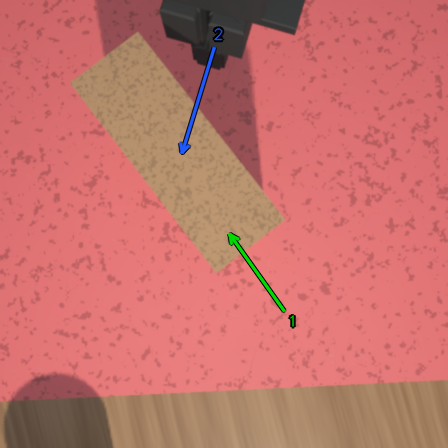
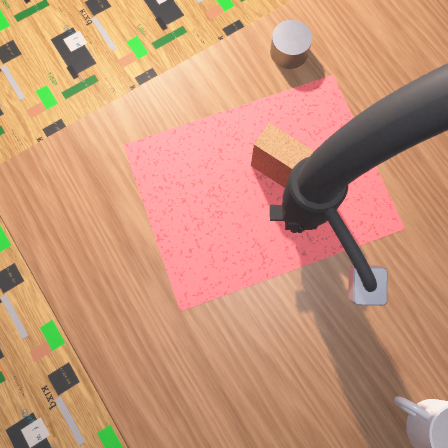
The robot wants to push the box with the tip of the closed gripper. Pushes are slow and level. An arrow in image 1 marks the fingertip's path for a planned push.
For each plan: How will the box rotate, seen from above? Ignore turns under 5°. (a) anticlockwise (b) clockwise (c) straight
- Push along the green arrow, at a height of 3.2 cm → c
